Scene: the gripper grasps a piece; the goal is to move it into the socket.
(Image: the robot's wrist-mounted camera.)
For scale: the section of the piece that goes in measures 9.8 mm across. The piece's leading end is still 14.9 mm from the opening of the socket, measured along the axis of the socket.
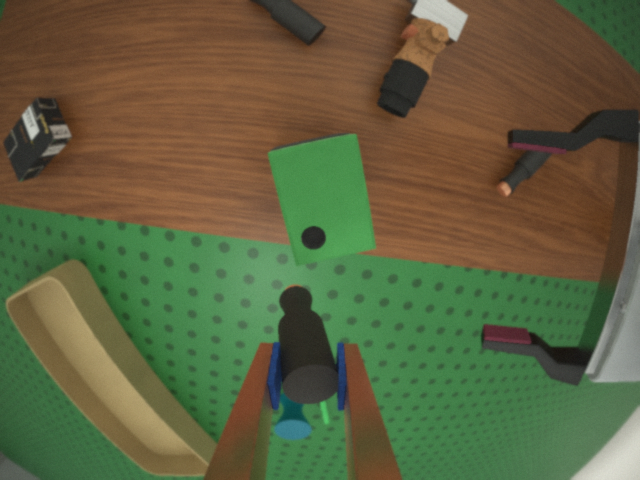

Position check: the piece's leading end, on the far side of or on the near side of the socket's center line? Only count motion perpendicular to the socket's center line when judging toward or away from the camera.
far side
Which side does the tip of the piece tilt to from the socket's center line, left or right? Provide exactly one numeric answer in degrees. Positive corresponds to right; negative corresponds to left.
-5
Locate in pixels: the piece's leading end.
[294, 294]
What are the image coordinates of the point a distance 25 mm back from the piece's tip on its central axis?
[301, 330]
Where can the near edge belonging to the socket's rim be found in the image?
[313, 226]
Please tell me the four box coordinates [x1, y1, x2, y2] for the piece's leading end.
[283, 284, 305, 304]
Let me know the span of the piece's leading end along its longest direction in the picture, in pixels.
23
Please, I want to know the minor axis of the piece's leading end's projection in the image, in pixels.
20
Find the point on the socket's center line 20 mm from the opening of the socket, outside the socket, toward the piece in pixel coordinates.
[316, 256]
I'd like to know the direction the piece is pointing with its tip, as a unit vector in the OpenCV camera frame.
[-0.16, -0.32, 0.93]
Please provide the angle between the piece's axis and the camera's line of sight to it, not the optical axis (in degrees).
29
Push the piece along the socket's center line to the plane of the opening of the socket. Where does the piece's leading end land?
[294, 278]
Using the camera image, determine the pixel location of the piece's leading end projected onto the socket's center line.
[315, 250]
